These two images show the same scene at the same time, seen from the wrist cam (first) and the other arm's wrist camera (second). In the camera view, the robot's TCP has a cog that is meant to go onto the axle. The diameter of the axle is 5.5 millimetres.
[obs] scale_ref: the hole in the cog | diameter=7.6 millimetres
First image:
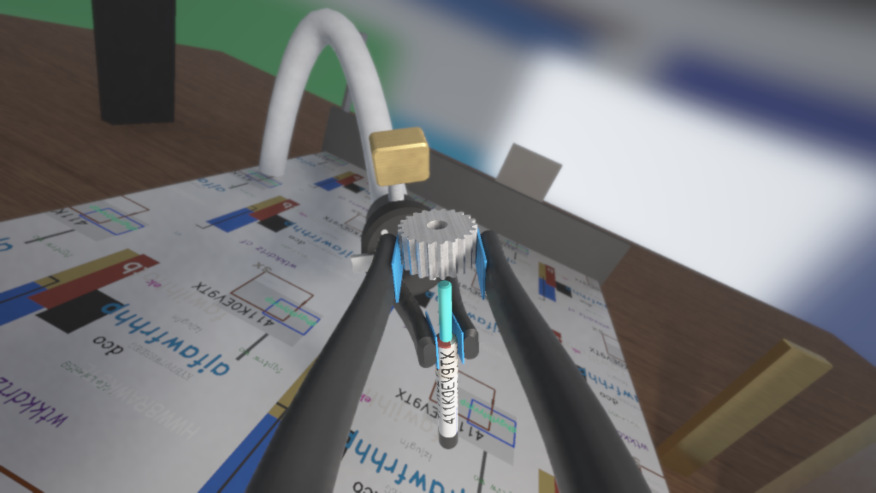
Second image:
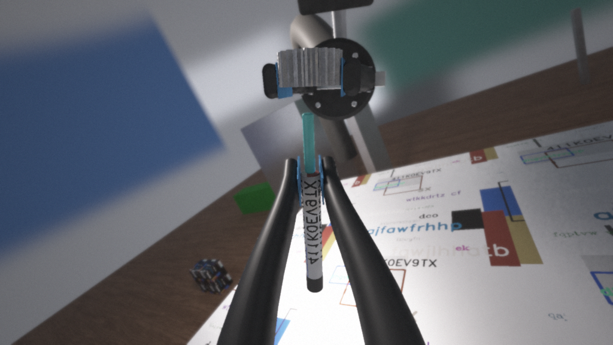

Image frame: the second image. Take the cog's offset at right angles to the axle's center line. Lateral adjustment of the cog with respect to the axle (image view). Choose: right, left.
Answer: Left
